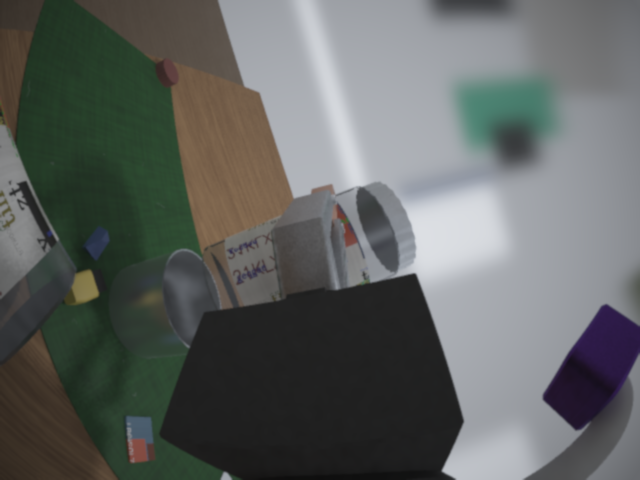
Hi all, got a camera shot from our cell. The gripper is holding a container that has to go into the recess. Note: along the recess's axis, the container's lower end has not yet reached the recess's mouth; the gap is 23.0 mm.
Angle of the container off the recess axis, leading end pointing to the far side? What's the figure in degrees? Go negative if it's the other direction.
-11.5
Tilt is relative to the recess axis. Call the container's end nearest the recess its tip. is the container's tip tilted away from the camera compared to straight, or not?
no
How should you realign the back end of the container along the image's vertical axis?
Tilt it down
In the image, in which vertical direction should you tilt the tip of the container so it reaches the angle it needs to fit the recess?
Up
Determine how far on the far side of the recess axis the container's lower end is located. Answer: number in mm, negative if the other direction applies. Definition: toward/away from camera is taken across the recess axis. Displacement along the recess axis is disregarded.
0.0
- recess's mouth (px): (195, 300)
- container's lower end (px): (224, 293)
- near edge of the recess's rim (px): (165, 306)
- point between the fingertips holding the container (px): (338, 241)
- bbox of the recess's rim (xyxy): [163, 250, 221, 350]
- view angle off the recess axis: 57.4 degrees
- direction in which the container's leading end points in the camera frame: [-0.92, 0.38, -0.12]
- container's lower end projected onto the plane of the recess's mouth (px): (195, 300)
